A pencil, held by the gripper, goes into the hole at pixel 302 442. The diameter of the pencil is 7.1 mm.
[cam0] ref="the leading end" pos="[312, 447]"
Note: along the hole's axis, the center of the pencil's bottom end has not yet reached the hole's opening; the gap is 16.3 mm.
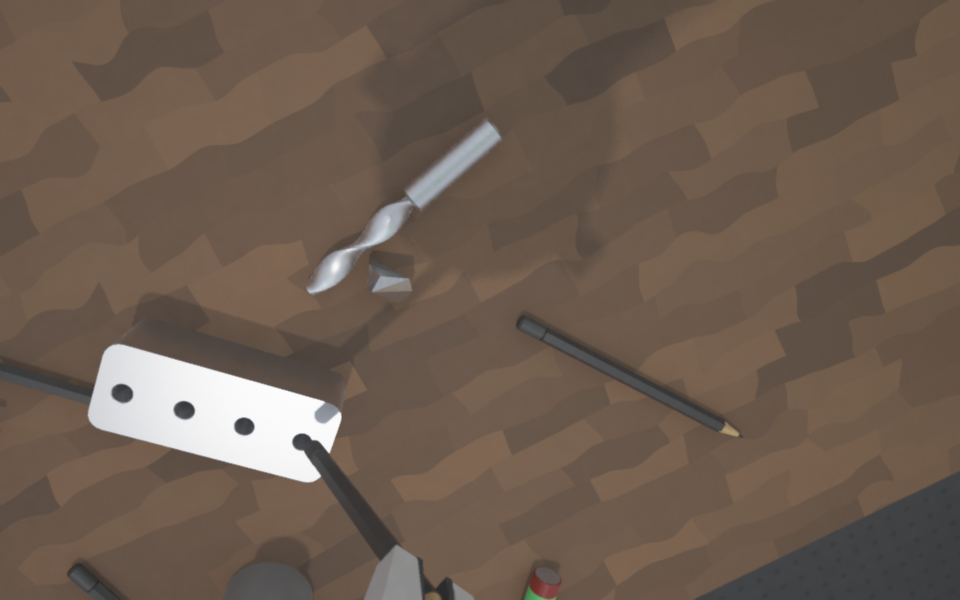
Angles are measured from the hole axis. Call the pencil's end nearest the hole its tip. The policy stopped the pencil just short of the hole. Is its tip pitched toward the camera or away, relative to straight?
Its tip is pitched away from the camera.
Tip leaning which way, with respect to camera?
Away from the camera.
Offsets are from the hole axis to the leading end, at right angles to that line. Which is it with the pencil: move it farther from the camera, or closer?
Move it farther from the camera, 6.9 mm.
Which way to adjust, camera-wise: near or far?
Far.
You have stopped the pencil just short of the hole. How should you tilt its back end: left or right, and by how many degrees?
Left, 17°
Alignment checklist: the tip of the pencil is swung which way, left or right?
left
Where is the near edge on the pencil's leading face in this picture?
[313, 441]
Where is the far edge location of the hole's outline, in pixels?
[300, 450]
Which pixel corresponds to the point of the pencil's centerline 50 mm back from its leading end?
[350, 498]
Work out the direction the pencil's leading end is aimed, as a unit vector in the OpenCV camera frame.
[-0.45, -0.13, 0.88]
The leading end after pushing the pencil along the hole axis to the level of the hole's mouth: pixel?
[316, 428]
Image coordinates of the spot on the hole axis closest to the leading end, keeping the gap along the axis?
[296, 462]
